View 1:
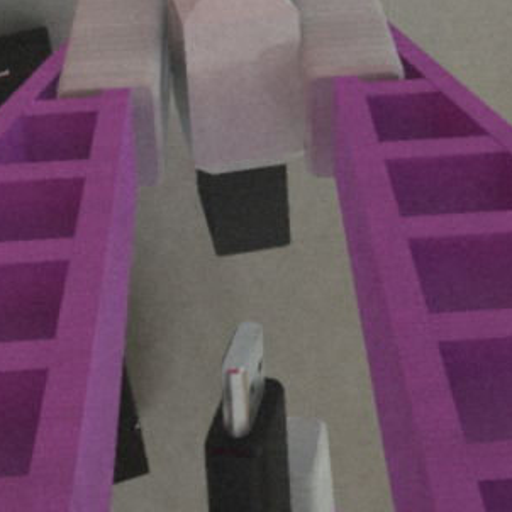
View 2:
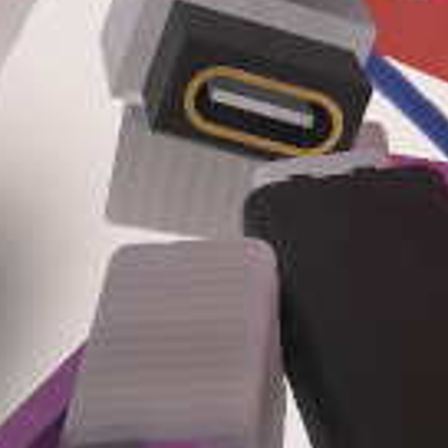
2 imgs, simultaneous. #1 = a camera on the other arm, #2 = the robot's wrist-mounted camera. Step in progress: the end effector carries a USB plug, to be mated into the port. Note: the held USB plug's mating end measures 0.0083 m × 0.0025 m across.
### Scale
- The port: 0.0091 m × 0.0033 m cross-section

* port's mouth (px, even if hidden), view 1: (242, 219)
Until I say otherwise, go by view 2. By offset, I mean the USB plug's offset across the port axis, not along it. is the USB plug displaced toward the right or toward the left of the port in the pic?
toward the right
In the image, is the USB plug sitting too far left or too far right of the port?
Right
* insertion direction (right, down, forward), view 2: [-0.23, -0.33, 0.91]
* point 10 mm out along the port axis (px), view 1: (248, 315)
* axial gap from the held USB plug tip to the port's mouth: 11.9 mm
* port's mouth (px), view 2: (264, 112)
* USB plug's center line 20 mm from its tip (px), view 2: (394, 321)
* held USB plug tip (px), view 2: (322, 173)
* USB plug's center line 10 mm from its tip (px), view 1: (247, 438)
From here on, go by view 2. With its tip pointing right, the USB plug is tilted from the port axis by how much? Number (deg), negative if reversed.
-1
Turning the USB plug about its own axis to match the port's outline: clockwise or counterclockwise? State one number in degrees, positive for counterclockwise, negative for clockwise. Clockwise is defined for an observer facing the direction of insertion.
-23
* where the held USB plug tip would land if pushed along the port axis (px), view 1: (233, 229)
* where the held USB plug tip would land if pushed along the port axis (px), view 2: (293, 103)
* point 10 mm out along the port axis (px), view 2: (286, 171)
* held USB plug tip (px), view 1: (241, 344)
